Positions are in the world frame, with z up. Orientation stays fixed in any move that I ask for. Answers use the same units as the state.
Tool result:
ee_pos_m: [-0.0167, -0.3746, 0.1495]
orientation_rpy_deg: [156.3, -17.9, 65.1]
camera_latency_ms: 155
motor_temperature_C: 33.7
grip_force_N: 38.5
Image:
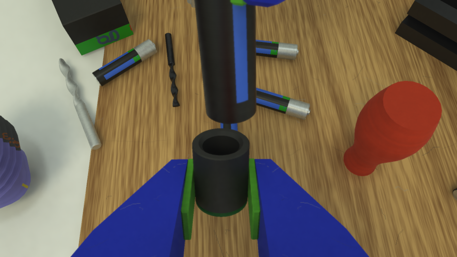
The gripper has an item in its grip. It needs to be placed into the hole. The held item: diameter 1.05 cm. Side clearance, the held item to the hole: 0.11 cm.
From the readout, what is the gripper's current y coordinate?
-0.3746 m
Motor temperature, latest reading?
33.7 C
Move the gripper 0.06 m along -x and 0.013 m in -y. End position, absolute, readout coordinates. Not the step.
[-0.0767, -0.3876, 0.1495]
